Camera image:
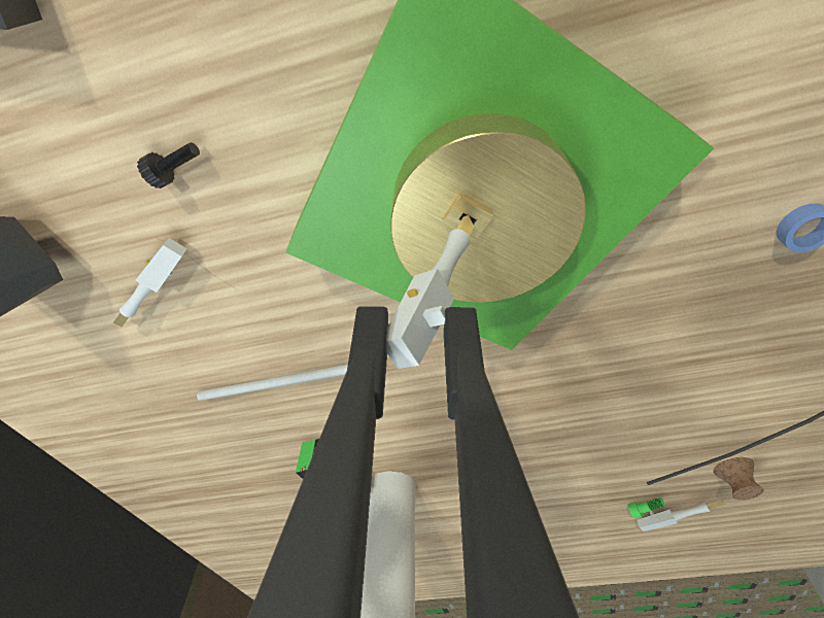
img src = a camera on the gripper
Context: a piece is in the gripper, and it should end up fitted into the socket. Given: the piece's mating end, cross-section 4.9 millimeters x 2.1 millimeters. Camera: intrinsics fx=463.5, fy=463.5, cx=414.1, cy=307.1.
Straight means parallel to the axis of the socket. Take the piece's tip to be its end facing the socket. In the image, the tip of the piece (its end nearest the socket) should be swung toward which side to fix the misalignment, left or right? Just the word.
left
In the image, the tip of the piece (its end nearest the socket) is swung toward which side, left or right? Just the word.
right
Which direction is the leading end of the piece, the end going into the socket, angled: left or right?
right
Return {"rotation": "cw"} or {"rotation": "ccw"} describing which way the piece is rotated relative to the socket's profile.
{"rotation": "cw"}
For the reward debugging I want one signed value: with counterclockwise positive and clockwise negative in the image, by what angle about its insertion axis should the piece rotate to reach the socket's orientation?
30°
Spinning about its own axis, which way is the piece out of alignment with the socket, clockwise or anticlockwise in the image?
It's out clockwise.
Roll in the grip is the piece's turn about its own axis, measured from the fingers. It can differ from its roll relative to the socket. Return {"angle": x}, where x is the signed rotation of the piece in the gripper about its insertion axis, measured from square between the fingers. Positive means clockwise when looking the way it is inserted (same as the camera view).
{"angle": -31}
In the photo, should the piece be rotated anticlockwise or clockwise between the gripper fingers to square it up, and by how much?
It should be rotated 31° clockwise between the fingers.
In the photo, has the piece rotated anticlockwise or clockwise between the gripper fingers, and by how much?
It has rotated 31° anticlockwise between the fingers.
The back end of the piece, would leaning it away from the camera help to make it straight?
Yes
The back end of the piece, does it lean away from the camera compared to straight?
No
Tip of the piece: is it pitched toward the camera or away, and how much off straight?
Away, 5°
